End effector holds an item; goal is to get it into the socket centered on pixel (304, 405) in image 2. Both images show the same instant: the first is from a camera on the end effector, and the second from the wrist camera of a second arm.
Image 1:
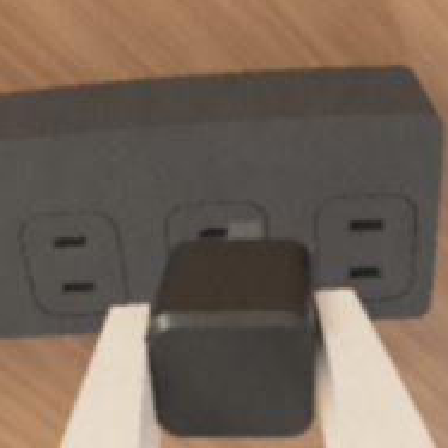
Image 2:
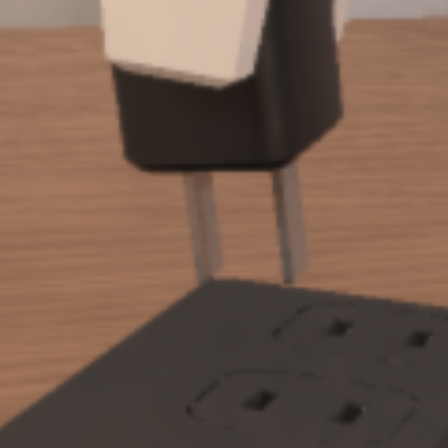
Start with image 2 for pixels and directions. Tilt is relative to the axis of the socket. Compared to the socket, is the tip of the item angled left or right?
Right.
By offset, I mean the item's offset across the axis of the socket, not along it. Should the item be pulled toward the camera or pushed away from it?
pulled
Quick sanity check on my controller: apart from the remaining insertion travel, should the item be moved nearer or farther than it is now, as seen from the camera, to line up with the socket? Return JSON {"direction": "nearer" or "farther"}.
{"direction": "nearer"}
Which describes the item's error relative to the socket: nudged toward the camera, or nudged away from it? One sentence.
It's nudged away from the camera.
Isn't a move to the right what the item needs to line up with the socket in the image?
Yes
